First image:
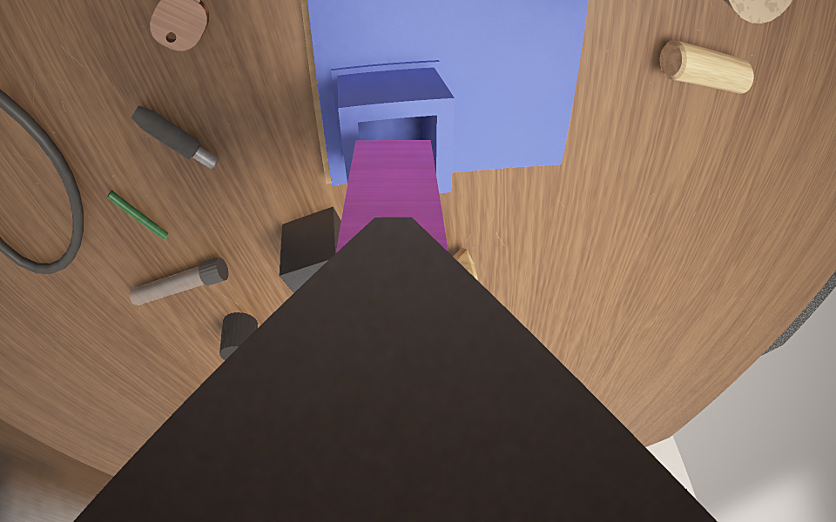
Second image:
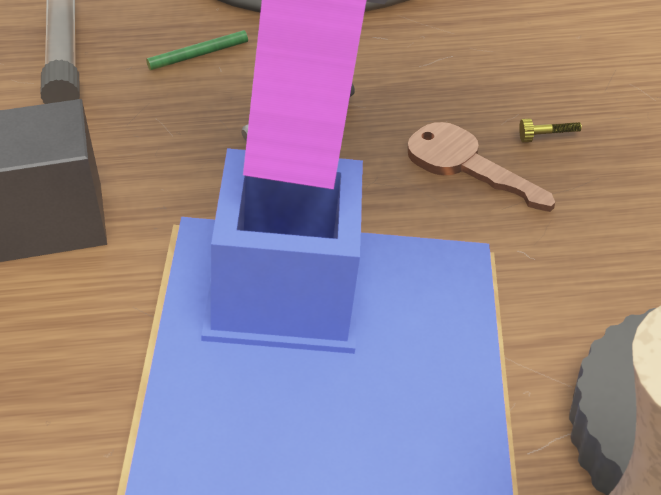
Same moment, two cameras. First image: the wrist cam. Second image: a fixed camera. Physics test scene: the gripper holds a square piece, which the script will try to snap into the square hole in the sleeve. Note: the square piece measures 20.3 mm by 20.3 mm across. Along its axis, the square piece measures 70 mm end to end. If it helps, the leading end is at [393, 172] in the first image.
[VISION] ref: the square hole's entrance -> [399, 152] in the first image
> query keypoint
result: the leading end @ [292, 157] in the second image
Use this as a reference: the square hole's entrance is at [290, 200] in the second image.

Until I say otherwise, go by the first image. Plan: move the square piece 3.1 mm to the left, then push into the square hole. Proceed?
Not yet. That move goes the wrong way. Swing the square piece's rear end 6° to the right and 4° further from the camera, pivoting on its leading end. Roll it 2° anticlockwise, as seen from its rear end. Move the square piece 3.1 mm to the right. Then guide it straight in.
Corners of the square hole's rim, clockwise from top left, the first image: [357, 122], [437, 115], [436, 180], [364, 188]
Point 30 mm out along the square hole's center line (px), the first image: [415, 210]
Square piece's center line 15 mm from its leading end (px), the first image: [393, 201]
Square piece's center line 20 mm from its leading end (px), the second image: [303, 81]
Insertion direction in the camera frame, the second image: [-0.08, 0.70, 0.71]
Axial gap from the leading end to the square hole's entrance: 10.6 mm
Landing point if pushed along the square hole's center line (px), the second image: [290, 191]
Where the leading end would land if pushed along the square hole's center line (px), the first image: [389, 154]
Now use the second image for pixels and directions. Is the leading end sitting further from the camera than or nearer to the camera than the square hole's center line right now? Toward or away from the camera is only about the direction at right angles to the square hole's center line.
Further
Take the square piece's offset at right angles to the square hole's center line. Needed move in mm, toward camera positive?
3.1 mm
